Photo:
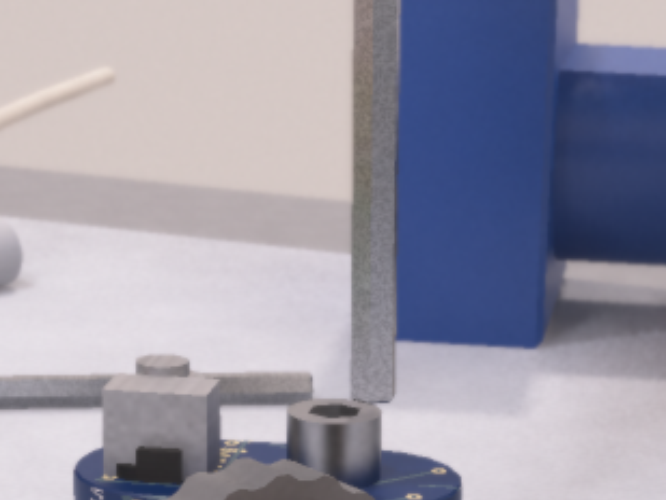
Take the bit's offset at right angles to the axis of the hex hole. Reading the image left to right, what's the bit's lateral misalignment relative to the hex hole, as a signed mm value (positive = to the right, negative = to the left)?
+3.5 mm
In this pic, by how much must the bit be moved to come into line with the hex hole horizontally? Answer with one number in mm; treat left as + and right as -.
+3.5 mm
